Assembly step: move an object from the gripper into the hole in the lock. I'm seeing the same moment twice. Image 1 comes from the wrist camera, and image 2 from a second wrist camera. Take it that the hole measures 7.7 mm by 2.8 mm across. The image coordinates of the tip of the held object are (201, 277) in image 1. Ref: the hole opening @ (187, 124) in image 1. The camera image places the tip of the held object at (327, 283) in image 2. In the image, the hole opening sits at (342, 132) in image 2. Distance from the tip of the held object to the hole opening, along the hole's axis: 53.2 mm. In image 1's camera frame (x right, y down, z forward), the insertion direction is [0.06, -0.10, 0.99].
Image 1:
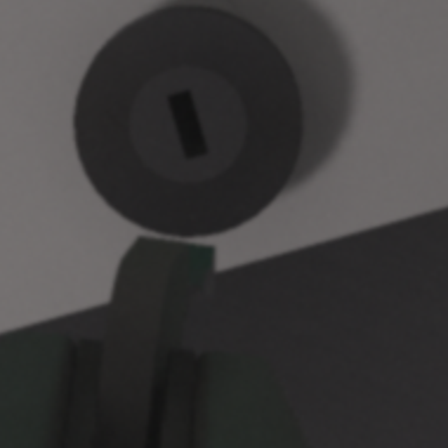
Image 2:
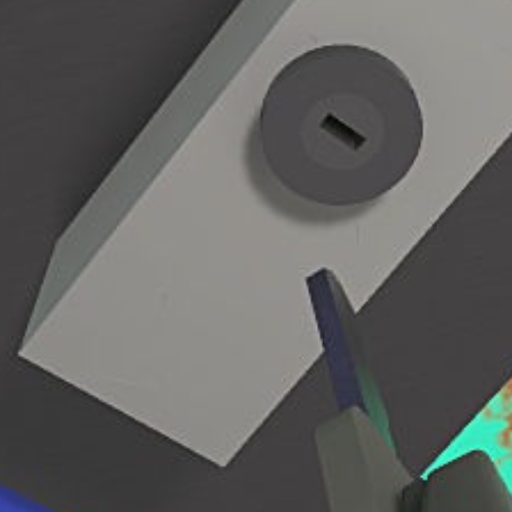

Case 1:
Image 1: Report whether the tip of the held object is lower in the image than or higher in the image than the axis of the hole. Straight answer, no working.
Lower

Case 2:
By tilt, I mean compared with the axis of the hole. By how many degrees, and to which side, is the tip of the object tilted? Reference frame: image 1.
4.2° to the right

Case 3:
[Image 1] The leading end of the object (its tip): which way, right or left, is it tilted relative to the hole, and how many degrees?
Right, 4.2°

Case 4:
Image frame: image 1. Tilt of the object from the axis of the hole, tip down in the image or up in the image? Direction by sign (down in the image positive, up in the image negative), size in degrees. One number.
2.1

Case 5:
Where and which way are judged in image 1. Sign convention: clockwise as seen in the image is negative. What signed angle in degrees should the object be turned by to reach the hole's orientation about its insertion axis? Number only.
22.6

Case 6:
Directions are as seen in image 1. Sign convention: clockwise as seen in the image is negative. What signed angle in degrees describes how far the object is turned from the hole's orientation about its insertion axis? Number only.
-22.6

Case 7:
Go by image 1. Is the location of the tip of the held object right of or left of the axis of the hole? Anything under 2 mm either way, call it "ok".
Right

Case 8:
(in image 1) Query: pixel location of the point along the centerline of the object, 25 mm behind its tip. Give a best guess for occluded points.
(169, 334)

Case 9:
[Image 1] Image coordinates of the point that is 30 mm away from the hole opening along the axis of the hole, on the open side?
(178, 169)

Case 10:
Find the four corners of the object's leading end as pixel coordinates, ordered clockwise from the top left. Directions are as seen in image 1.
(188, 263), (216, 266), (213, 291), (186, 287)

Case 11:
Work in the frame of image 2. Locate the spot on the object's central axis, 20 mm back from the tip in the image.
(356, 382)

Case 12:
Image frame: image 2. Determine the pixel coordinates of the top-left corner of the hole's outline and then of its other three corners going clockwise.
(329, 112), (366, 138), (356, 151), (318, 125)

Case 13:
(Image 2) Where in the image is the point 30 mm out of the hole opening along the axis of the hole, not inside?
(358, 215)

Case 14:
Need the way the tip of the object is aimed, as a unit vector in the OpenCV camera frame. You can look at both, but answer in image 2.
[-0.20, -0.34, 0.92]

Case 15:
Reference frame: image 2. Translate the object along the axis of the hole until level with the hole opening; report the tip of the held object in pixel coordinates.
(307, 115)

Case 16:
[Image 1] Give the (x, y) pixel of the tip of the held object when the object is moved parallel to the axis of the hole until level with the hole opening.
(212, 175)

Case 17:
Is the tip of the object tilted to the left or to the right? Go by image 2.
The tip is tilted to the left.

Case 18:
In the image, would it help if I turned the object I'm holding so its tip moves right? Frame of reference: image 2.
Yes
